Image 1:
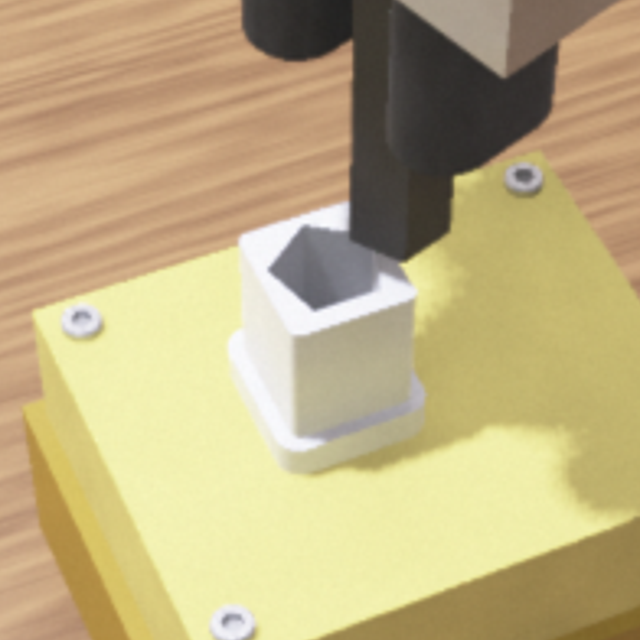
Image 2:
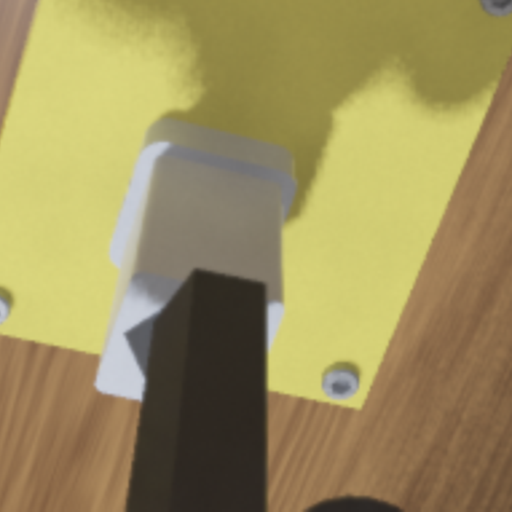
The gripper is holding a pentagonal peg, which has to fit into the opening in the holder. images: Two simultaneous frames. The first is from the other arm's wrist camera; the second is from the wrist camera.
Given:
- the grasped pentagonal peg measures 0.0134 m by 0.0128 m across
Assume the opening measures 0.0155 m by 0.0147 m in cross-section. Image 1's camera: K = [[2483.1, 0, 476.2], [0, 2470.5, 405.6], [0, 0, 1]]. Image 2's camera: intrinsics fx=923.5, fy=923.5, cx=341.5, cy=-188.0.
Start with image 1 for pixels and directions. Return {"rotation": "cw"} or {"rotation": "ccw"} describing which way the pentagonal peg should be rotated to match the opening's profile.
{"rotation": "cw"}
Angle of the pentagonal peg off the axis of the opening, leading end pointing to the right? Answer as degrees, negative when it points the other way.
0
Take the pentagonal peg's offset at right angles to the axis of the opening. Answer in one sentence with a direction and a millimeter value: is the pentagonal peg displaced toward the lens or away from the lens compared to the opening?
It is displaced 3.5 mm away from the lens.
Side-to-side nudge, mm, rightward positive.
-9.0 mm
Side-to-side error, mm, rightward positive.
9.0 mm
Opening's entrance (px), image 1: (327, 266)
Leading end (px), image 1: (397, 223)
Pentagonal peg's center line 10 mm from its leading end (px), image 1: (399, 171)
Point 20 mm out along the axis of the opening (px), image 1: (328, 162)
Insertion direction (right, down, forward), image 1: [-0.05, 0.61, 0.79]
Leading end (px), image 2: (216, 316)
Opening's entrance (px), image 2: (189, 347)
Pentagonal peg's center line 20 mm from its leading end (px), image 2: (205, 486)
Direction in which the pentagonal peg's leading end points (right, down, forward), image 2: [-0.08, -0.26, 0.96]
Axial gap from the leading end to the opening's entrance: 4.9 mm
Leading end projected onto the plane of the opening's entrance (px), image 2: (219, 284)
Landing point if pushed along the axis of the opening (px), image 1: (396, 248)
